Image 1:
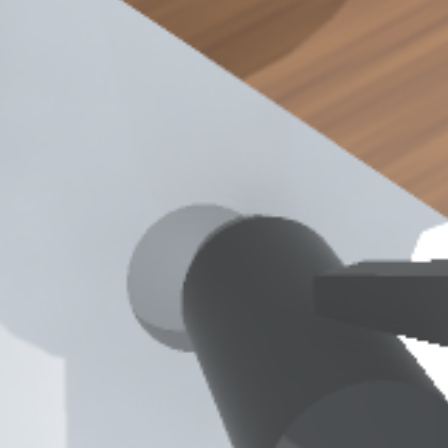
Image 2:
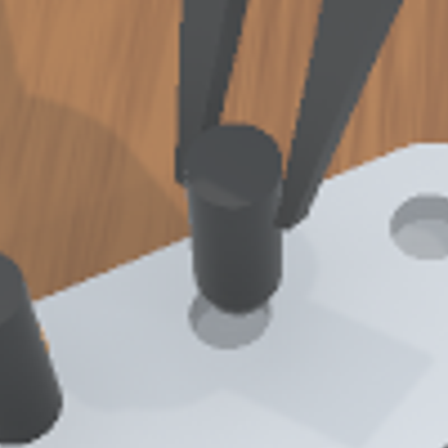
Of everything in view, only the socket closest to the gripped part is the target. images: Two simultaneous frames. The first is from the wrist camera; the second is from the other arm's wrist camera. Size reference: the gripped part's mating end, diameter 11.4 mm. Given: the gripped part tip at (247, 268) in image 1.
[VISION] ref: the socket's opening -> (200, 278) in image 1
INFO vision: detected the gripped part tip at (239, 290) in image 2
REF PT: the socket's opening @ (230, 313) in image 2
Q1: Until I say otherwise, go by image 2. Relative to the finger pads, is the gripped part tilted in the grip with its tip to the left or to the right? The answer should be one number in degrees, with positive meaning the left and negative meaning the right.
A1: +6

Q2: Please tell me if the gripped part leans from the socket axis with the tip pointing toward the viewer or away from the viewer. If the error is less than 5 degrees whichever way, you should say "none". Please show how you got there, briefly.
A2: If it were straight, the gripped part would be seen about 33° from end-on
It's seen about 26° from end-on
Its rear end leans 33 - 26 = 7° toward the viewer, so its tip points away from the viewer
=> Away

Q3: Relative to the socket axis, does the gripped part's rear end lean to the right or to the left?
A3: Right

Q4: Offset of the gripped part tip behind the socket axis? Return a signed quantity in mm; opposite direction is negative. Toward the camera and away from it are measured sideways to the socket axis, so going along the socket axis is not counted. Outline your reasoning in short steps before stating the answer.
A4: Image 2: tip at (239, 290), socket at (230, 313)
Image 1: tip at (247, 268), socket at (200, 278)
Let g be the gap along the axis, d the offset away from image 2's camera, and s the offset to the right in image 2
s ≈ 2.0 mm
In image 2 it looks 3.4 mm out along the axis: 0.53 g + 0.85 d - 0.01 s = 3.4
In image 1 it looks 3.5 mm across the axis (right is positive): 1.0 d - 0.05 s = 3.5
Solving: g = 0.7 mm, d = 3.6 mm
=> +3.6
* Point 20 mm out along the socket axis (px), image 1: (259, 340)
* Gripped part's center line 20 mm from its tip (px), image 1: (298, 359)
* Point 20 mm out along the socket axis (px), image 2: (218, 243)
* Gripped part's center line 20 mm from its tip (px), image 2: (236, 231)
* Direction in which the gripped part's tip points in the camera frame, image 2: [-0.06, 0.49, 0.87]
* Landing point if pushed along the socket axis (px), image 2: (239, 292)
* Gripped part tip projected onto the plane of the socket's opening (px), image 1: (245, 266)

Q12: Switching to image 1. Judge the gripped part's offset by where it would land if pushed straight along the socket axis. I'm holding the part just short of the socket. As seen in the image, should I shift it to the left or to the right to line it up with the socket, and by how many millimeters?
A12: To the left, 4.0 mm

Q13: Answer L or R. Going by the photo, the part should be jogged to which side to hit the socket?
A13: L

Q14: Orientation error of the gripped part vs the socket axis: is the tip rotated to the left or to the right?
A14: Right
